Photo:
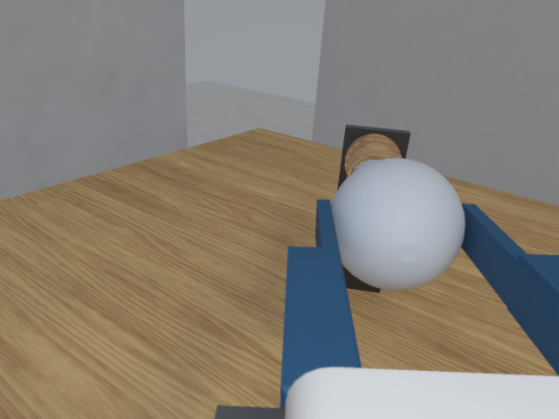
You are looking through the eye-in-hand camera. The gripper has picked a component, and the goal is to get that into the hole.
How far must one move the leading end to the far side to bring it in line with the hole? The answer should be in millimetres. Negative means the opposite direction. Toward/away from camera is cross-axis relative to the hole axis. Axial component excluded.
3.4

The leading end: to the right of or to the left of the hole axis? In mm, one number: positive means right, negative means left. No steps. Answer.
-1.0

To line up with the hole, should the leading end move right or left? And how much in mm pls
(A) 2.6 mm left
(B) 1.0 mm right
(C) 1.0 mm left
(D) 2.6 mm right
B

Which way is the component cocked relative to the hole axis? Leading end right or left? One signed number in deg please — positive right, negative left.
-7.2

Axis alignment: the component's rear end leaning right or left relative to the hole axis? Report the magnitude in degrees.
right, 7.2°

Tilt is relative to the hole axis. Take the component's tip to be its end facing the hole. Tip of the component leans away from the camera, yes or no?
Yes

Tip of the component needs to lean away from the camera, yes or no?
No
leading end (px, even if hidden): (372,181)
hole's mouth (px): (374,179)
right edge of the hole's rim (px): (399,177)
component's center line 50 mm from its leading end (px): (390,216)
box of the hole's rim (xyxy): [349, 156, 399, 202]
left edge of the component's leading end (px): (350,184)
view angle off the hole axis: 20.6°
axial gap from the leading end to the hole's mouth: 12.2 mm
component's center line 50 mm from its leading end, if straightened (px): (376,222)
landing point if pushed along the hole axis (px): (372,174)
